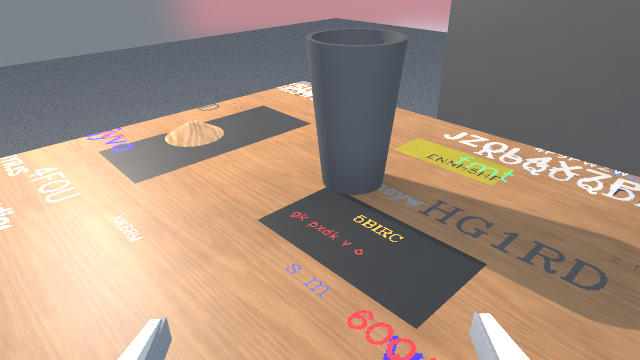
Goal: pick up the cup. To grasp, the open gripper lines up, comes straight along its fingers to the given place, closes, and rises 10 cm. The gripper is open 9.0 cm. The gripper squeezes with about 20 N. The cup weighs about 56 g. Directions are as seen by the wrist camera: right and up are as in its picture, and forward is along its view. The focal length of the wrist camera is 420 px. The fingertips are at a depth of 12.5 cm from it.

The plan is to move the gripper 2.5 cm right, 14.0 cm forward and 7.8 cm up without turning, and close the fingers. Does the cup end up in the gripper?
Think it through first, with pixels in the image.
Open fingertips: [287, 126] and [430, 124]
Their height above the table: 5.1 cm
Way in: clear.
The fingers overlap it by 0.5 cm from their tips.
They meet a corner or a slope.
That's too steep for friction to hold.
Answer: No.
